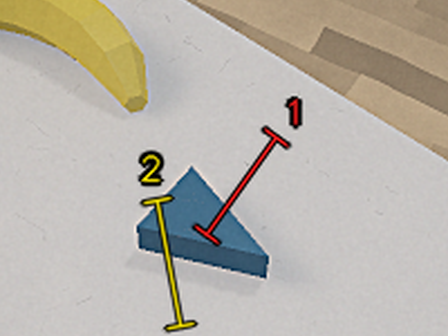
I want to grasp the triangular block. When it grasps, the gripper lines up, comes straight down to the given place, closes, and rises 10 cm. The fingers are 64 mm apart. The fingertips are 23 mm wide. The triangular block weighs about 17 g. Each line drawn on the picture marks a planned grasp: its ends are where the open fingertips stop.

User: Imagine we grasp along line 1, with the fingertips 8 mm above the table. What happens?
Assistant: A finger hits the triangular block on the way in.
